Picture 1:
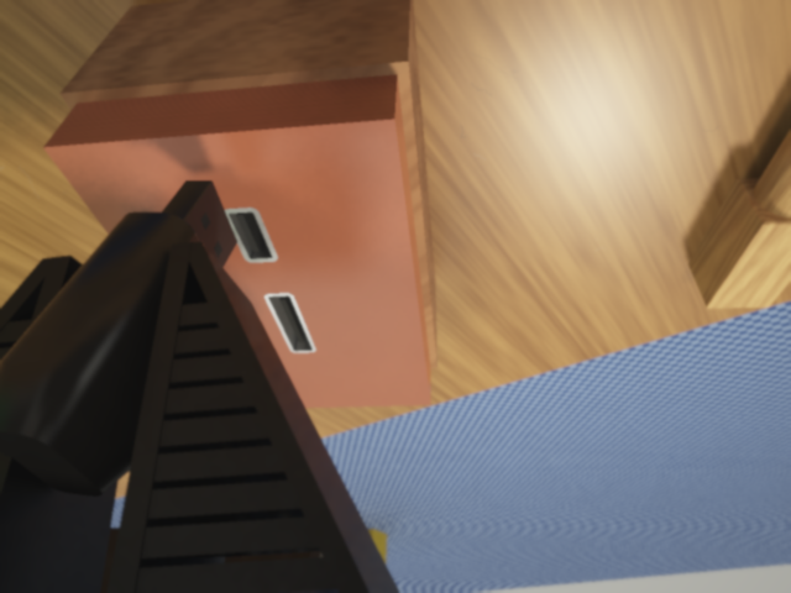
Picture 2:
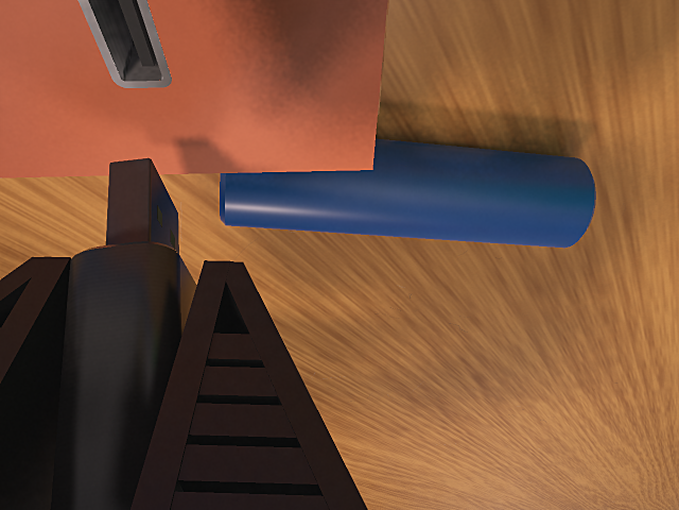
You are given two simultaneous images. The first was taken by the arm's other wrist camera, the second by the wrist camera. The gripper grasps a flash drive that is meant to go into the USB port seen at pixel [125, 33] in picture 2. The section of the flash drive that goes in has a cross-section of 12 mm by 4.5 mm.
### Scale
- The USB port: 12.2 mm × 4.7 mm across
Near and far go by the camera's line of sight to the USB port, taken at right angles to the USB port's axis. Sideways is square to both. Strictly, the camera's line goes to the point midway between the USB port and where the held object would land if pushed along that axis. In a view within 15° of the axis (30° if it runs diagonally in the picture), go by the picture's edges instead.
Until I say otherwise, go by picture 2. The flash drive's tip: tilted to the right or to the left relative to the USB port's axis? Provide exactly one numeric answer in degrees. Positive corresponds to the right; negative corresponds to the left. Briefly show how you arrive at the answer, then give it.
Tip at (146, 189)
30 mm back along its center line: (144, 454)
If it were straight, that would be at (94, 452)
The difference has a component of 51.2 px to the right
At about 11.55 px/mm, that's 51.2 / 11.55 = 4.4 mm
Its back end leans asin(4.4 / 30) = 8° that way, so its tip points to the left
=> -8

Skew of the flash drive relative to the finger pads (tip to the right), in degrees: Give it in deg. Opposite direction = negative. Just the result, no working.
-10

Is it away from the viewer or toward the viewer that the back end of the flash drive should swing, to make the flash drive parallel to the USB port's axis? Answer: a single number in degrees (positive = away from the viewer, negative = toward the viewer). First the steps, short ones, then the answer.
If it were straight, the flash drive would be seen about 53° from end-on
It's seen about 56° from end-on
Its back end leans 56 - 53 = 3° away from the viewer, so its tip points toward the viewer
=> -3

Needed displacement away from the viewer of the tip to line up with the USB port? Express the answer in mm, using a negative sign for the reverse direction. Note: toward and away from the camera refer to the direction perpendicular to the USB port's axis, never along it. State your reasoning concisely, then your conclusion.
Picture 2: tip at (146, 189), USB port at (125, 33)
Picture 1: tip at (213, 212), USB port at (251, 236)
Let g be the gap along the axis, d the offset away from picture 2's camera, and s the offset to the right in picture 2
s ≈ 5.8 mm
In picture 2 it looks 15.7 mm out along the axis: 0.63 g + 0.77 d - 0.05 s = 15.7
In picture 1 it looks -2.0 mm out along the axis: 0.74 g - 0.67 d + 0.04 s = -2.0
Solving: g = 9.1 mm, d = 13.3 mm
=> -13.3

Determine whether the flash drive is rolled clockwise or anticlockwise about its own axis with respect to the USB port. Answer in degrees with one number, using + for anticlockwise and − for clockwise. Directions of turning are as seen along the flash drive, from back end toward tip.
0

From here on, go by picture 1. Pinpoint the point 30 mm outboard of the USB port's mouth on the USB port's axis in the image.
(211, 375)

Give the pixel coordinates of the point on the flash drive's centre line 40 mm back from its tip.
(59, 444)

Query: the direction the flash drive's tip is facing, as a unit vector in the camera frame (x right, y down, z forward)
[0.16, -0.71, 0.69]

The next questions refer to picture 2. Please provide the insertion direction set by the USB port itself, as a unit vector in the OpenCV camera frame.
[-0.03, -0.85, 0.53]

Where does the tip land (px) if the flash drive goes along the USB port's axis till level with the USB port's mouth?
(158, 133)

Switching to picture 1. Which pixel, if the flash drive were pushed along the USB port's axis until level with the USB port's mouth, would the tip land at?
(227, 175)

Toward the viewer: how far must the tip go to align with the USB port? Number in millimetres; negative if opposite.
-12.5

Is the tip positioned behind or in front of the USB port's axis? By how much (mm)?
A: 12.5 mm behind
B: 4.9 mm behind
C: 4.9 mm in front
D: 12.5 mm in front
D
